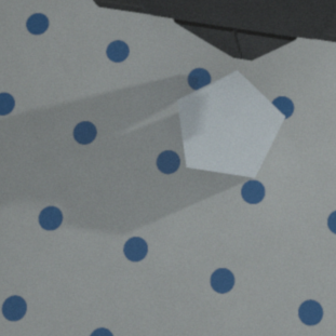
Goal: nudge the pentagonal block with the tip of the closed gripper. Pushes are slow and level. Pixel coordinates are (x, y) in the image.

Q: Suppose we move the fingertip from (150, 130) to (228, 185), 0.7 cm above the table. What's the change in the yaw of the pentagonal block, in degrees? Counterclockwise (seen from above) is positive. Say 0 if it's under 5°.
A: 41

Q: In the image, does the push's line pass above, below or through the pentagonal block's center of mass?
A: Below it

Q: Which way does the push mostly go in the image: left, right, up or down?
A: right
